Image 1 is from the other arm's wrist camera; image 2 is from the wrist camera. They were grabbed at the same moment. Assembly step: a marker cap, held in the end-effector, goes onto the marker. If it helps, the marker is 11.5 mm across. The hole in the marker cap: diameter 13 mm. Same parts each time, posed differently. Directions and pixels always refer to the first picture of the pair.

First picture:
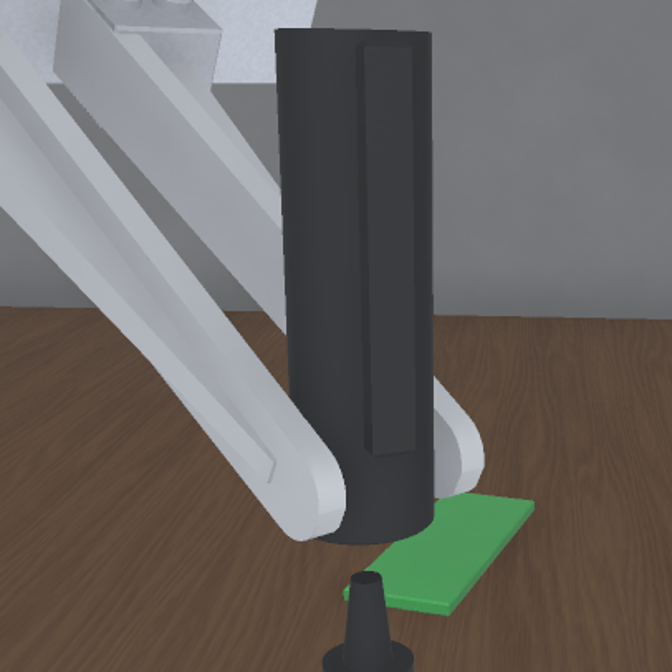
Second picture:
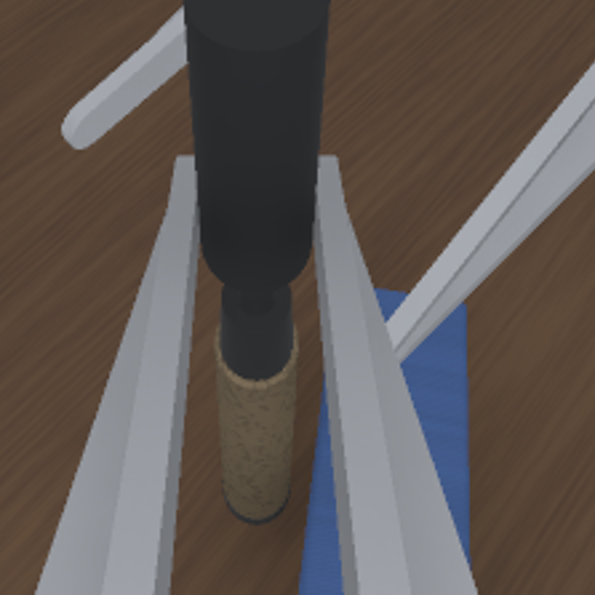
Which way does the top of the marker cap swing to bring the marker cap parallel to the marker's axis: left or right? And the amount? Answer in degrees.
0°
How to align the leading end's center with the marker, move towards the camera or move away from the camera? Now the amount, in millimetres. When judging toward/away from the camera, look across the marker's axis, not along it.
0.0 mm
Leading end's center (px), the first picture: [364, 519]

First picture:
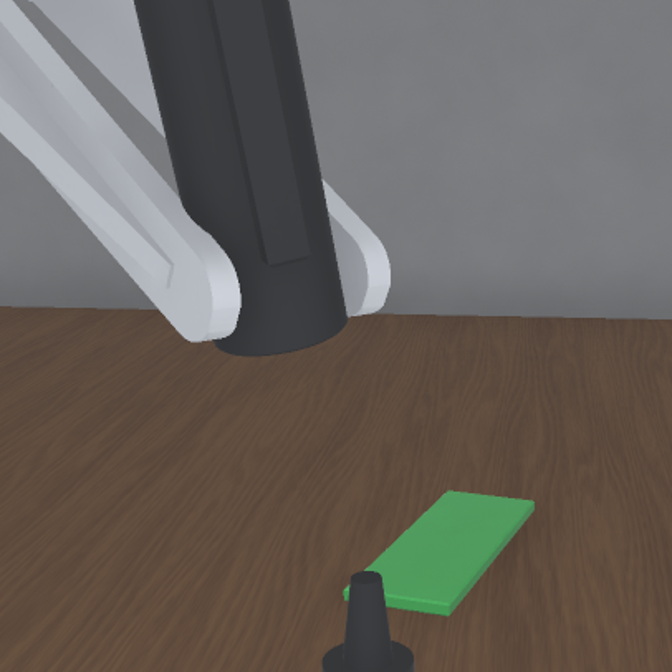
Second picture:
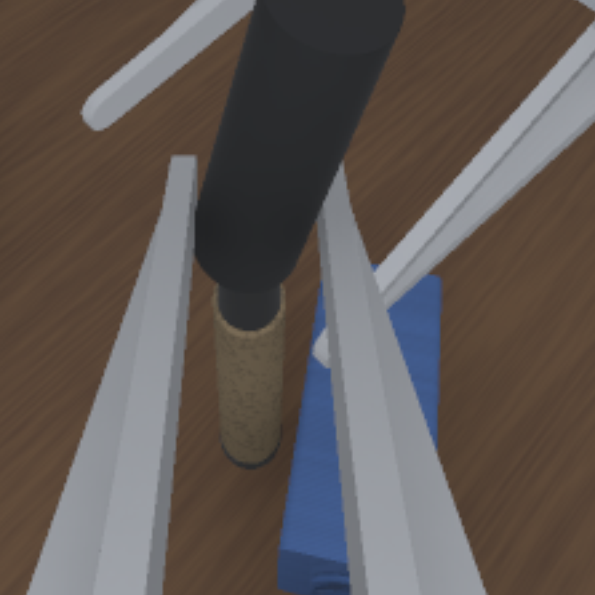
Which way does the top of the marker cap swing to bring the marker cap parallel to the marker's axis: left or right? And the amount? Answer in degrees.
9° right
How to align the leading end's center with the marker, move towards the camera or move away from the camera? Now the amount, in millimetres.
12.3 mm towards
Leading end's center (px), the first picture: [282, 332]

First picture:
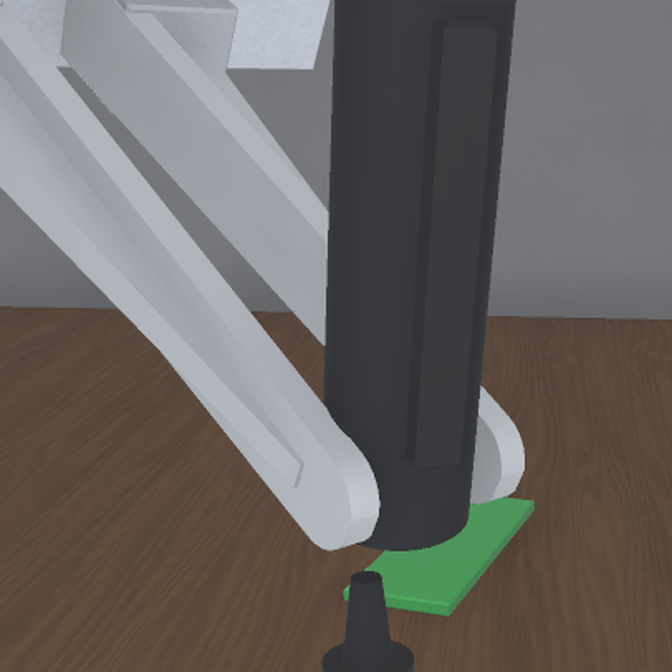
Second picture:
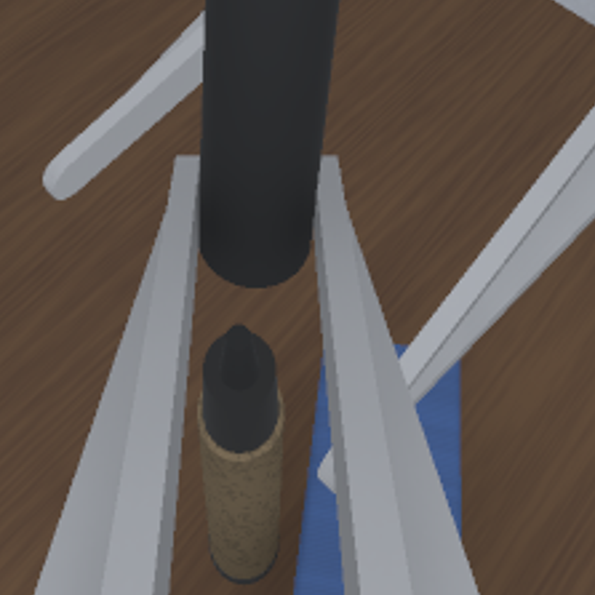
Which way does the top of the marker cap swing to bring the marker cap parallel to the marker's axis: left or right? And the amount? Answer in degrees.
4° left
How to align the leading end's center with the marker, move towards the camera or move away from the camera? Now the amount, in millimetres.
7.9 mm away
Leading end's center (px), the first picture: [395, 512]

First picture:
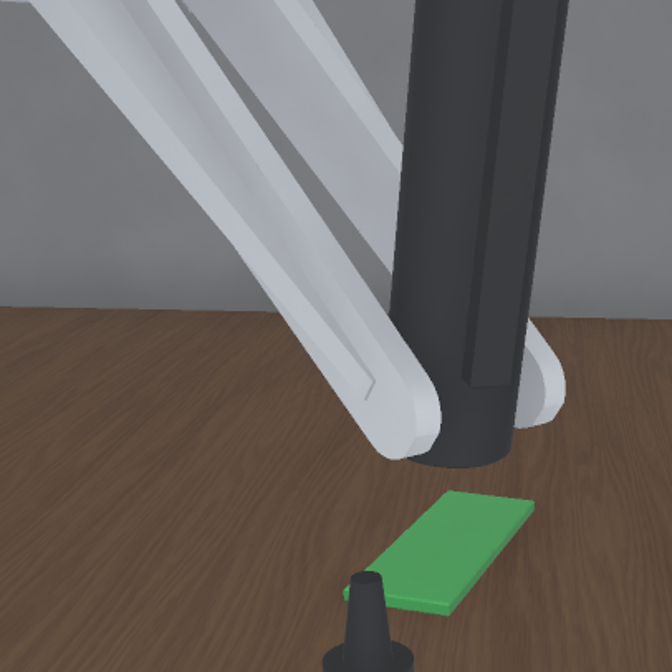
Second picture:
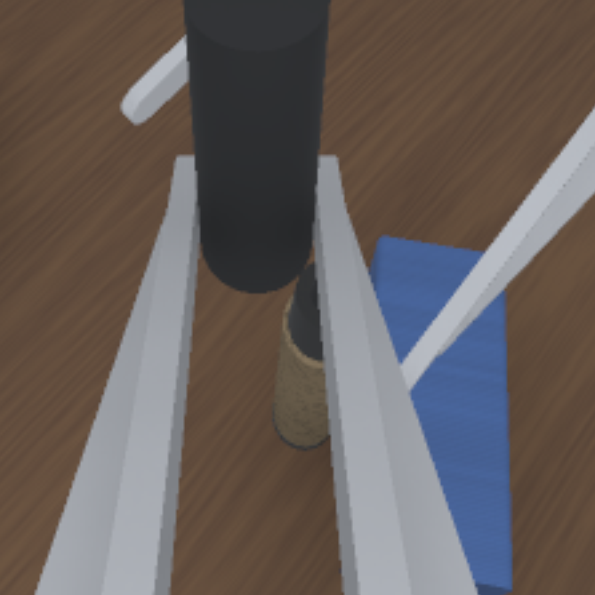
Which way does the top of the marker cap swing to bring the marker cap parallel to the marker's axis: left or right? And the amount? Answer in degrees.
5° left
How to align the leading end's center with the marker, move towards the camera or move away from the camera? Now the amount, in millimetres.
6.9 mm towards
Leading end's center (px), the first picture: [445, 440]

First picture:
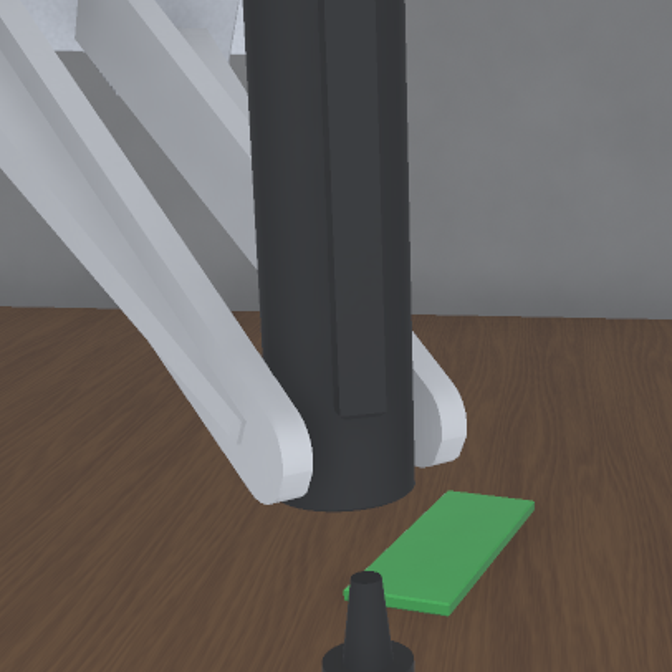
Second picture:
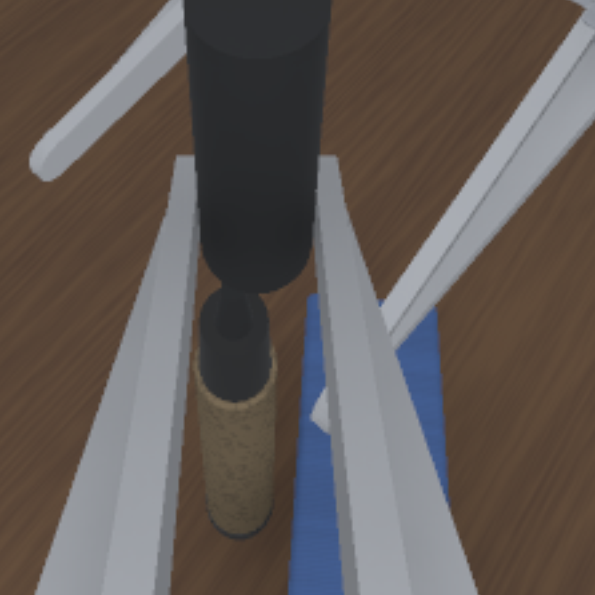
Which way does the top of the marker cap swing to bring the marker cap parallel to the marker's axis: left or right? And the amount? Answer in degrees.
1° right
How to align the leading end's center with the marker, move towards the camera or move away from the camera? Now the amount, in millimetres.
2.8 mm away
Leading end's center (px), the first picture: [343, 487]
